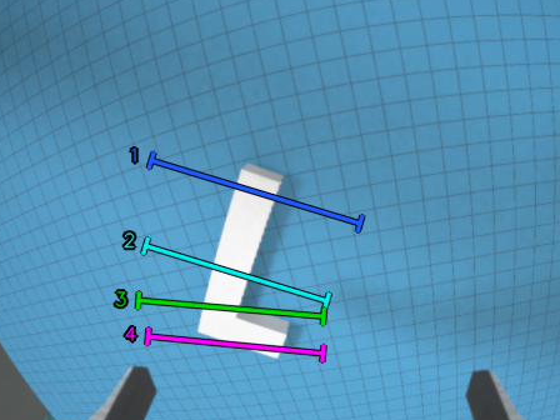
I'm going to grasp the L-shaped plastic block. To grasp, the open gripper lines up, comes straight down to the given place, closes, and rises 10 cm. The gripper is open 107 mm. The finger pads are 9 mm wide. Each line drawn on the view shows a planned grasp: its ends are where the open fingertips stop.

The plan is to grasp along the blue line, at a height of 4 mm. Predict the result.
It's held firmly, and lifts cleanly.
